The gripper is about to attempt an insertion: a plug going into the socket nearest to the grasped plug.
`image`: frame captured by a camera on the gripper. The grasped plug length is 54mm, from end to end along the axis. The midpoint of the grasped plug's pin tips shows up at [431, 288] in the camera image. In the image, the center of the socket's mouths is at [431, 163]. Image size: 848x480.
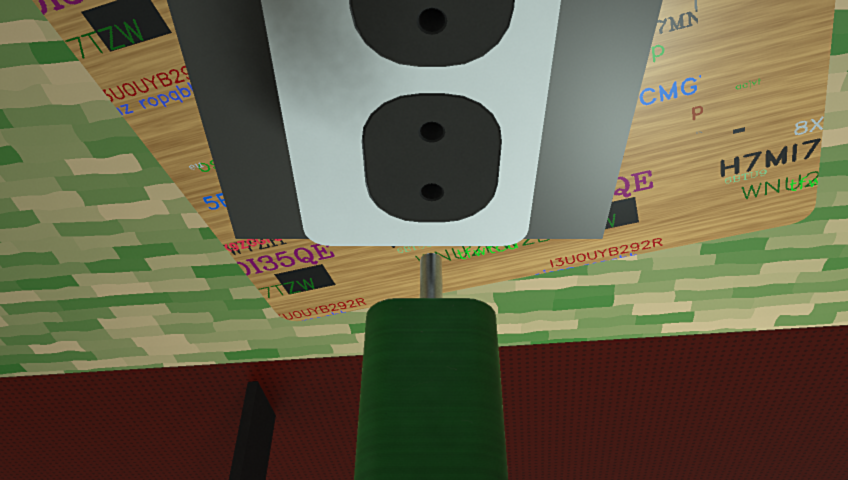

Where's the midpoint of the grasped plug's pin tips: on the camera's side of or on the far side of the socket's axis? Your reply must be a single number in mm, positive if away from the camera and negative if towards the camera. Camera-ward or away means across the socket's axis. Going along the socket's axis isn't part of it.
4.4
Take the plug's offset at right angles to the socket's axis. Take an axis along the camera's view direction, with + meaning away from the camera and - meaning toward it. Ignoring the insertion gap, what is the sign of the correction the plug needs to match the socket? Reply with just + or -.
-
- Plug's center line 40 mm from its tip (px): [431, 466]
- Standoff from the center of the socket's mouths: 34.7 mm
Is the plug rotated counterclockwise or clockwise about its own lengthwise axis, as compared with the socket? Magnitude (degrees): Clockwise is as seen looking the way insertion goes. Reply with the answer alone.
0°
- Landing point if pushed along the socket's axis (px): [431, 176]
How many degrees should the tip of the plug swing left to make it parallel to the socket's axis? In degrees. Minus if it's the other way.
0
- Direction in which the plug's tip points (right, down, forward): [0.00, -0.74, 0.68]
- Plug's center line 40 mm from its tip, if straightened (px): [431, 466]
